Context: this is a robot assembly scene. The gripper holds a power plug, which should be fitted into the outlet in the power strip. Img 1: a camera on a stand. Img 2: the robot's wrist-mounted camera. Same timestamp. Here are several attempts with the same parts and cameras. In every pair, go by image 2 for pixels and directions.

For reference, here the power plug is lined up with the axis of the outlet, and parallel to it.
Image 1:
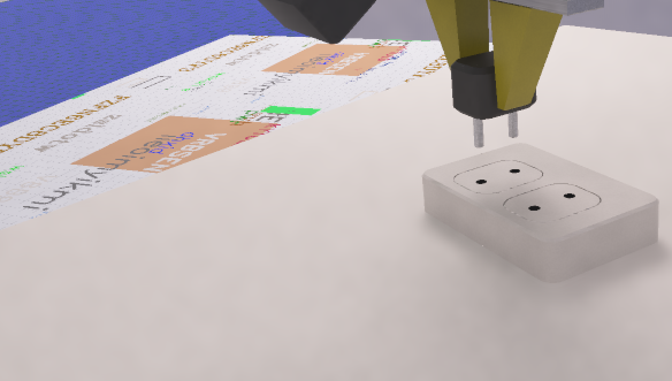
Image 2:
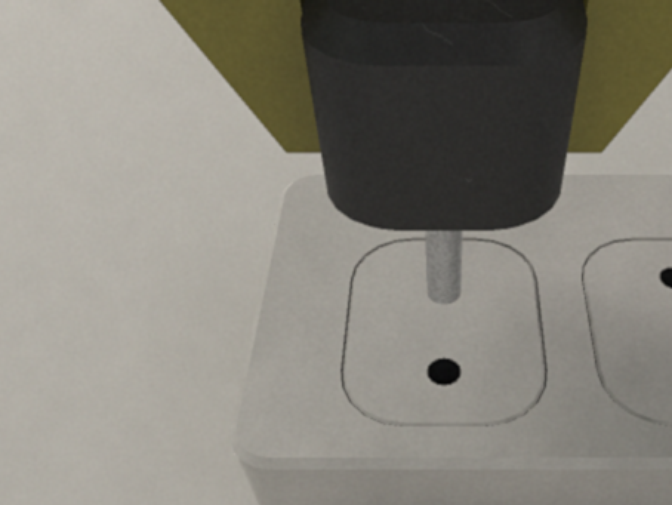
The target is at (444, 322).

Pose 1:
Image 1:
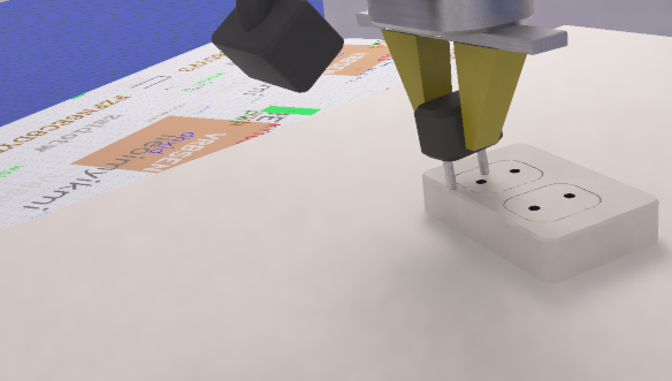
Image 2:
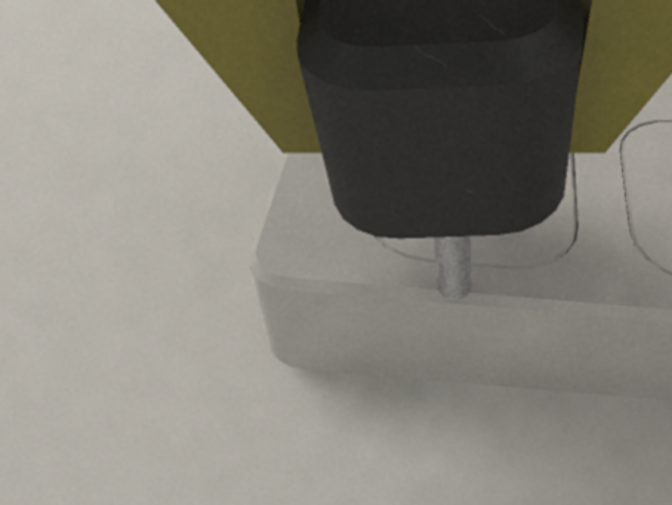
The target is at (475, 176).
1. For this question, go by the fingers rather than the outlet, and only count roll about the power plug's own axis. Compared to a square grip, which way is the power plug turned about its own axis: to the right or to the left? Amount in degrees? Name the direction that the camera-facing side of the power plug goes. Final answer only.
0°
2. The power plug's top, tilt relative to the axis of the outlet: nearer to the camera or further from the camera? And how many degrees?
Nearer, 4°
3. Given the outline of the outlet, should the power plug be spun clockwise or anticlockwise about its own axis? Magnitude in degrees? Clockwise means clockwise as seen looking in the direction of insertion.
Clockwise, 4°
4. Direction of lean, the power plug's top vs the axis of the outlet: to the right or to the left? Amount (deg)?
Left, 5°
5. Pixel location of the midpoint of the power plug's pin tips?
(454, 235)
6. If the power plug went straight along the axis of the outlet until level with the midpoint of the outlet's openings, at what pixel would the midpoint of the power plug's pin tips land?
(454, 240)

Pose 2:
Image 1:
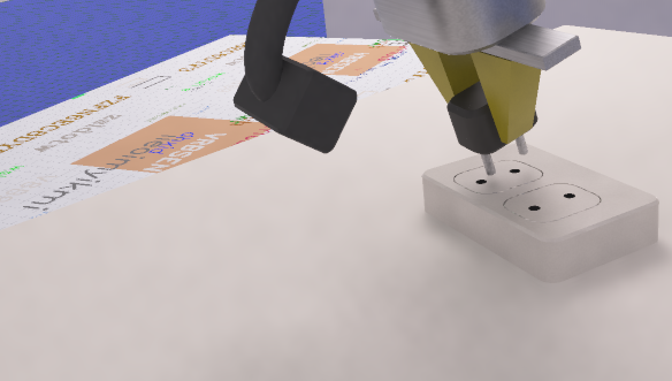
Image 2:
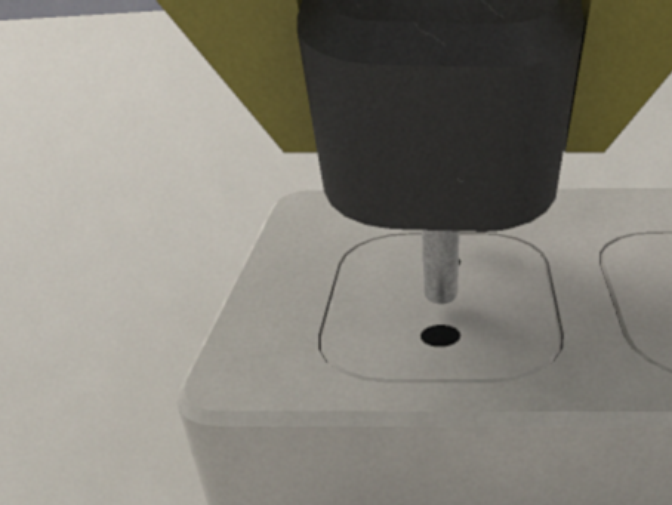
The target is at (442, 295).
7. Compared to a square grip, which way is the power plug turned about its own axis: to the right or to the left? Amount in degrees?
Left, 3°
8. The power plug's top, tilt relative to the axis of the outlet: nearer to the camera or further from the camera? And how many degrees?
Nearer, 16°
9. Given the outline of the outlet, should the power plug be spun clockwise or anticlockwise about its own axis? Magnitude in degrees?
Anticlockwise, 2°
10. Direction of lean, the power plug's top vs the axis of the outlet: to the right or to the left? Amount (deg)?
Right, 1°
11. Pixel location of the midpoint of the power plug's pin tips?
(444, 243)
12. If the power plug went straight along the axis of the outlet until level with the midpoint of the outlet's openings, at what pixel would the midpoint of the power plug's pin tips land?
(444, 275)

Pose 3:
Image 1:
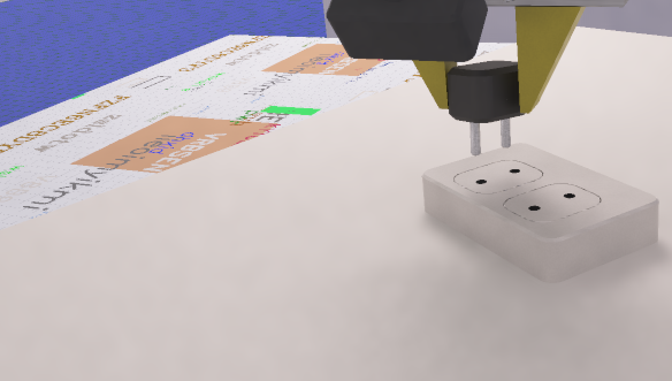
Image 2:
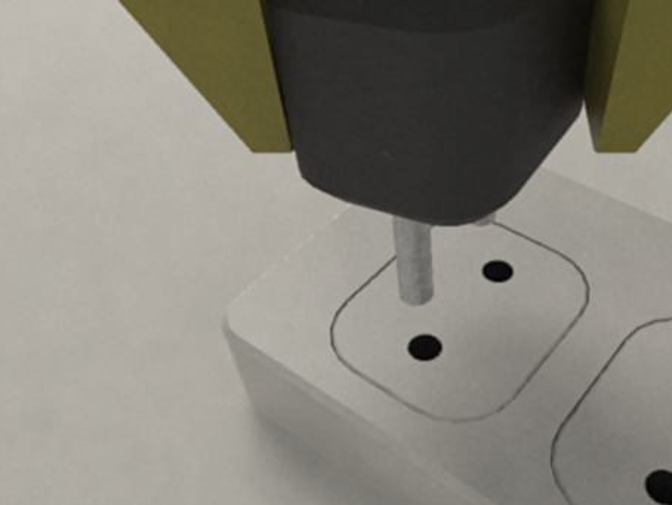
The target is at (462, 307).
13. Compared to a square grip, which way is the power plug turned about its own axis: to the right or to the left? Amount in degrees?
Left, 27°
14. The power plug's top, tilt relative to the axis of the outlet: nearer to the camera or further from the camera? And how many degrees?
Further, 8°
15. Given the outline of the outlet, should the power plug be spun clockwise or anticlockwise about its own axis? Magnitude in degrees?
Clockwise, 9°
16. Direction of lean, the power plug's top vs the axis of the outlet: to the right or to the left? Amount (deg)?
Left, 2°
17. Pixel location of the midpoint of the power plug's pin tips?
(450, 256)
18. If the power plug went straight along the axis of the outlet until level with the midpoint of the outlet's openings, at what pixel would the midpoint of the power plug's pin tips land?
(450, 319)

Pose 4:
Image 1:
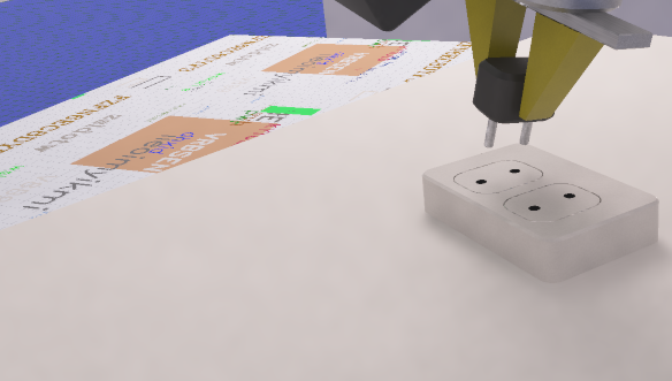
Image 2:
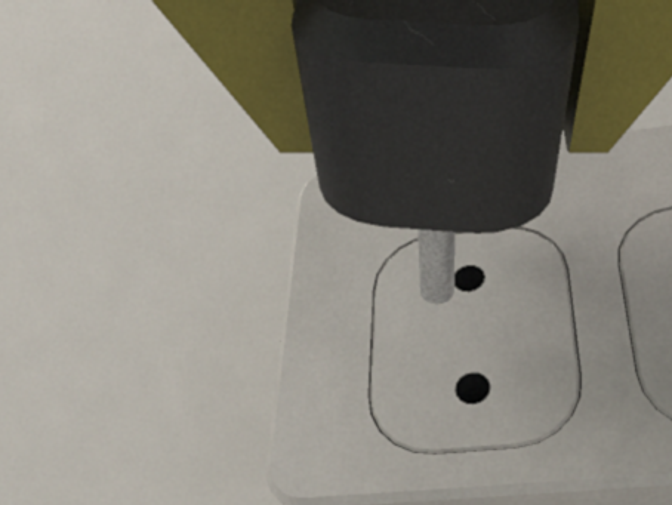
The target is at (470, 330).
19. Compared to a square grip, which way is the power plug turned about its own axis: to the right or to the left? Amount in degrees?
Left, 6°
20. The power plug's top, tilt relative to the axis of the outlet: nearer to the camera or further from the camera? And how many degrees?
Further, 6°
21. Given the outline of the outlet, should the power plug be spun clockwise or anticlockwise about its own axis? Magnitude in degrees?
Anticlockwise, 6°
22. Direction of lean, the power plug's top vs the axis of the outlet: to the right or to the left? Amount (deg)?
Right, 11°
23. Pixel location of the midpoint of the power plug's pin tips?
(444, 243)
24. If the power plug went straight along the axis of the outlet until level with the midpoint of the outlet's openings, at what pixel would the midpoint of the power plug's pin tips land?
(458, 295)

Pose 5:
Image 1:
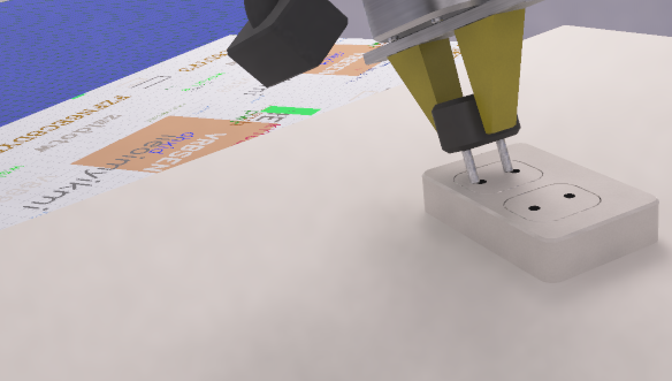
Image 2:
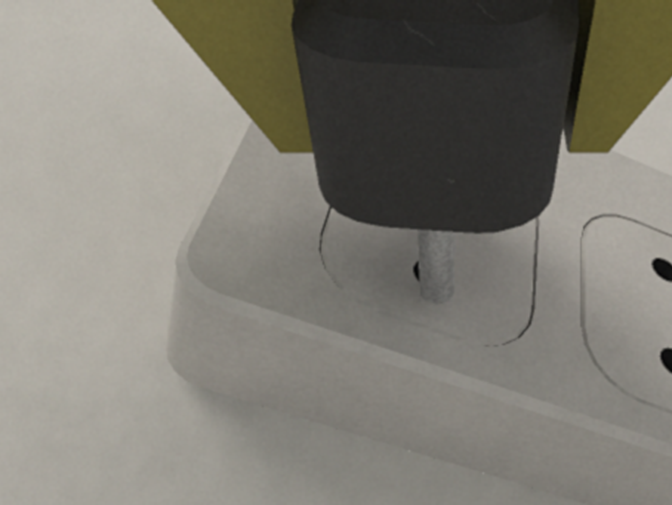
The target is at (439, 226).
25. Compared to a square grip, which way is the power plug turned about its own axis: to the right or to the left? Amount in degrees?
Left, 6°
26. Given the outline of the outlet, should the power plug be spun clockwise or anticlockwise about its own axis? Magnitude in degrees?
Clockwise, 1°
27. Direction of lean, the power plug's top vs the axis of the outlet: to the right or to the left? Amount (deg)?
Left, 20°
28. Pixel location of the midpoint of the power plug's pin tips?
(444, 243)
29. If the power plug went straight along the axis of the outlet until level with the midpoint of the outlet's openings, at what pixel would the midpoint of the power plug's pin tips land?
(442, 247)
